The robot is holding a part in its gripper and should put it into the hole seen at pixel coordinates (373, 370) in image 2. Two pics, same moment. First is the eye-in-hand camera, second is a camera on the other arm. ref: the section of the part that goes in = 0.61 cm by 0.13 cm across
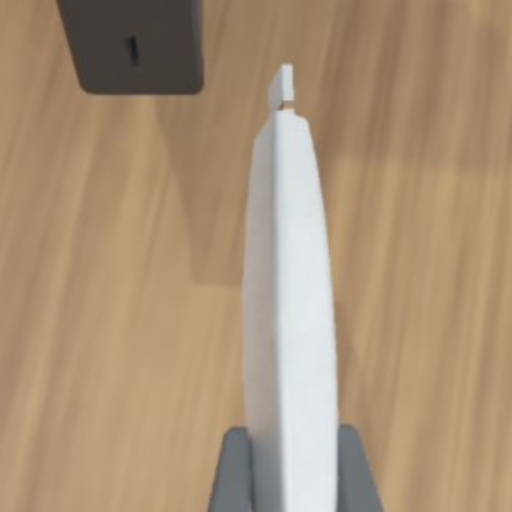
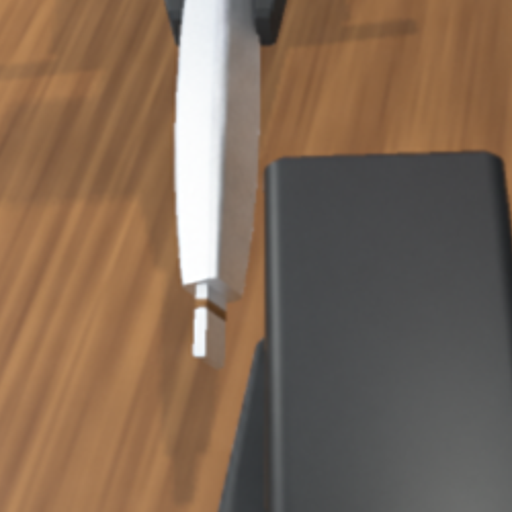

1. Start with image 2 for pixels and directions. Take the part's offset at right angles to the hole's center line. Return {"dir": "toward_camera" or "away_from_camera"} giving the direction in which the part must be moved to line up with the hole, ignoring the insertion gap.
{"dir": "toward_camera"}
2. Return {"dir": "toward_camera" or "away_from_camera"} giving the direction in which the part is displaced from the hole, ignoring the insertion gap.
{"dir": "away_from_camera"}
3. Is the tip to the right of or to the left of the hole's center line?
Left
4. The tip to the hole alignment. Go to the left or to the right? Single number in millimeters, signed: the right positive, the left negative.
21.8
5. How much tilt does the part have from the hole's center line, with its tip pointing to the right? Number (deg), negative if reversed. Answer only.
-1
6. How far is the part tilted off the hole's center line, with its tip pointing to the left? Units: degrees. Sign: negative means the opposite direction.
1
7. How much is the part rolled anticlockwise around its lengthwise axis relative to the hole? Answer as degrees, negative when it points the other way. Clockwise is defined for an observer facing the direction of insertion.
-25
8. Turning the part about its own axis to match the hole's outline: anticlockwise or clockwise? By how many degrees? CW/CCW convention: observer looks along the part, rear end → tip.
25° anticlockwise
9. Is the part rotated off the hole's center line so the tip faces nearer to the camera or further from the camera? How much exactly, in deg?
1° nearer
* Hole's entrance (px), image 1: [132, 53]
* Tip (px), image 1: [278, 77]
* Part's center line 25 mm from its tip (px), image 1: [283, 214]
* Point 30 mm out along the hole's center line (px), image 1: [126, 218]
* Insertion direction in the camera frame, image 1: [-0.05, -0.94, 0.35]
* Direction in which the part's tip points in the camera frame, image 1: [-0.03, -0.94, 0.33]
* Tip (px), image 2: [210, 362]
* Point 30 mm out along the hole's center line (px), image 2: [363, 177]
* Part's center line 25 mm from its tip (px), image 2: [215, 204]
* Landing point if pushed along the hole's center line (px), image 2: [210, 381]
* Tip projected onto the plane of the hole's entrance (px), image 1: [278, 63]
